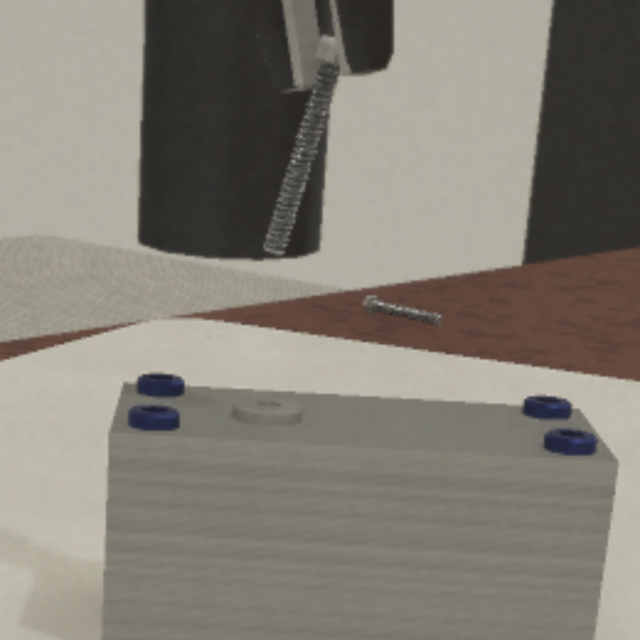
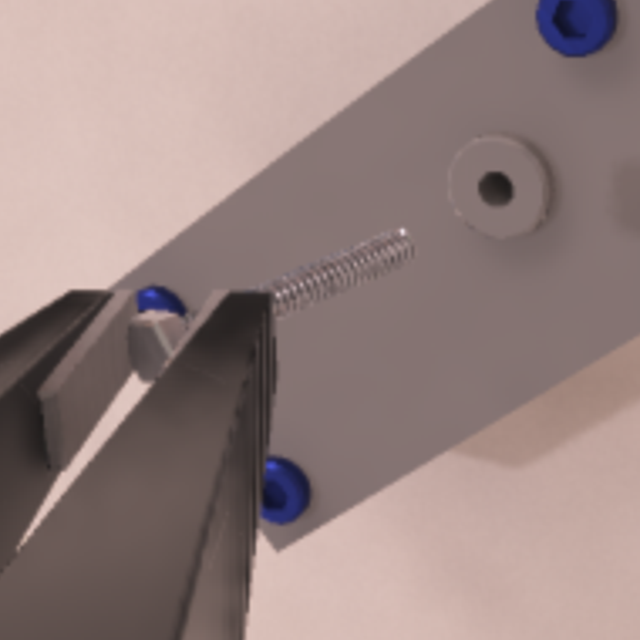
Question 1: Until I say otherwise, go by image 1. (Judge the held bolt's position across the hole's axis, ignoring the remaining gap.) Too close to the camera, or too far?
Too close.
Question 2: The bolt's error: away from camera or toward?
Toward the camera.
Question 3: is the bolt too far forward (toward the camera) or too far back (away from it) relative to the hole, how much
too far forward, 1.1 mm
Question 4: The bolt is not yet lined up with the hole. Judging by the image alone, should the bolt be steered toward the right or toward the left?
Toward the right
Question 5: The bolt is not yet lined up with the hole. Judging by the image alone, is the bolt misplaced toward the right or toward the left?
Toward the left
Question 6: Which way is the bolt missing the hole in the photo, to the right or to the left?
It's missing it to the left.
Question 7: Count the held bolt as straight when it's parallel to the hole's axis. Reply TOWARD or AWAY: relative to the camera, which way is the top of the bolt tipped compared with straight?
TOWARD
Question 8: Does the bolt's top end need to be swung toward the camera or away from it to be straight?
The top end needs to be swung away from the camera.
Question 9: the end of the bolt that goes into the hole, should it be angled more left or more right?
right
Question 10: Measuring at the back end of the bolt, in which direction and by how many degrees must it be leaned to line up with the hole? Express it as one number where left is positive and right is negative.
+13°
